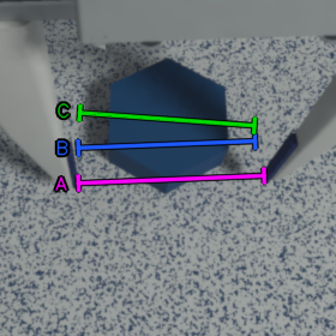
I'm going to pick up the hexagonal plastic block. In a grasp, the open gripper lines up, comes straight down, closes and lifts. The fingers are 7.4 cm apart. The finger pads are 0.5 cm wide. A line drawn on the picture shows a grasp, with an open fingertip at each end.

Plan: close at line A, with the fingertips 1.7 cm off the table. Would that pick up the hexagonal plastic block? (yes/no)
no
